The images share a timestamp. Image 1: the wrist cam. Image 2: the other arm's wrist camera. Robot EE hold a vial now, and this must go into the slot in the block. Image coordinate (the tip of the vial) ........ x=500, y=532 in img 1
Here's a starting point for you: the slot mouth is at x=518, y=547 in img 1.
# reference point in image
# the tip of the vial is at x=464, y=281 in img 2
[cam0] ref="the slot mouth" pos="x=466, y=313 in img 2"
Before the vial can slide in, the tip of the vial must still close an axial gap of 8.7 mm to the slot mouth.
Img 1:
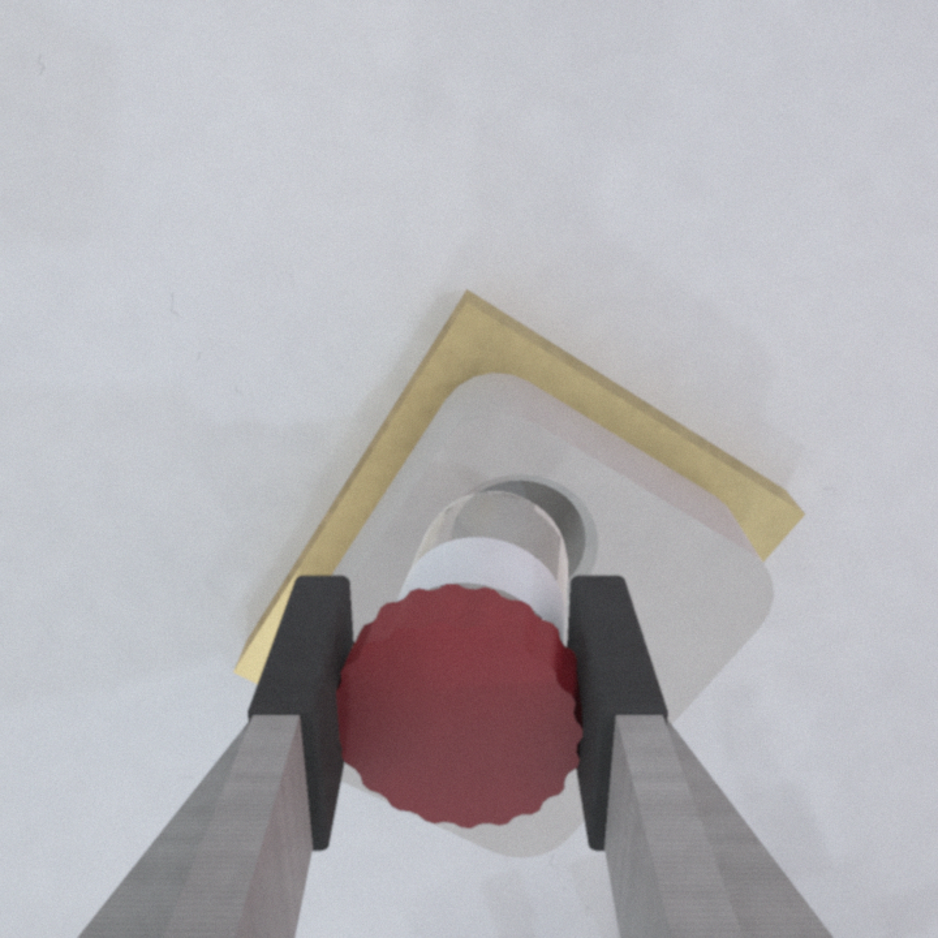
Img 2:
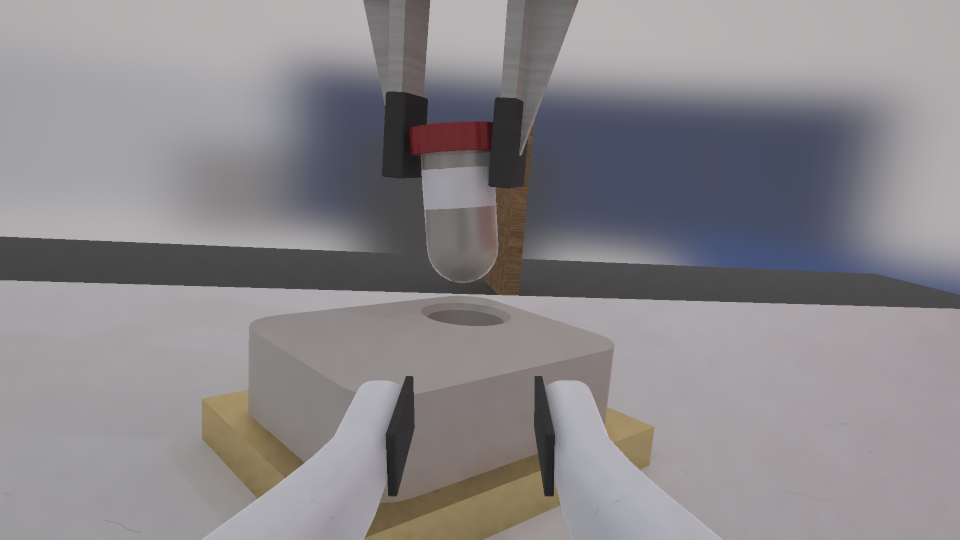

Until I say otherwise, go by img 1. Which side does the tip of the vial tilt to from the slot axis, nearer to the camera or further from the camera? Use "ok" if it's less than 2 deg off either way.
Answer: ok

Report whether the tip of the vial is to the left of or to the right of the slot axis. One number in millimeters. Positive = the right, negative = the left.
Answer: -2.8

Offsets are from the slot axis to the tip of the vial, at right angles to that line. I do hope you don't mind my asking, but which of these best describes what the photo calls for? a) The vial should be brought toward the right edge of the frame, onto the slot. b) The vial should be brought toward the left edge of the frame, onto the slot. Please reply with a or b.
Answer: a

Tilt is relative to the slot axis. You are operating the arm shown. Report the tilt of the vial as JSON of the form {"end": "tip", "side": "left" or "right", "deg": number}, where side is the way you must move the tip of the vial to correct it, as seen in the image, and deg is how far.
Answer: {"end": "tip", "side": "left", "deg": 8}

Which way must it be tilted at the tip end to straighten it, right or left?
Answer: left

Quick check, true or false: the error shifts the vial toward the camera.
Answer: True

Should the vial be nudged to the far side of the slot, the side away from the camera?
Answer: Yes
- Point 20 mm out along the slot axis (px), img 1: x=525, y=607
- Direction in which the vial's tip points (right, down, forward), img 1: [0.14, -0.39, 0.91]
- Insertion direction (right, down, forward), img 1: [0.00, -0.40, 0.92]
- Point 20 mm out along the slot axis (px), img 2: x=470, y=252
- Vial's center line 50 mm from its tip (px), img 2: x=455, y=128
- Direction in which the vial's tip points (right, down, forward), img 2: [0.06, 0.99, 0.14]
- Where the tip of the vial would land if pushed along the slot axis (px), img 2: x=462, y=307
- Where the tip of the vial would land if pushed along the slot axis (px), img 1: x=499, y=509

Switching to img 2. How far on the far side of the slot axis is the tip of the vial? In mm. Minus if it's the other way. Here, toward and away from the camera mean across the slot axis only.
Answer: 8.5
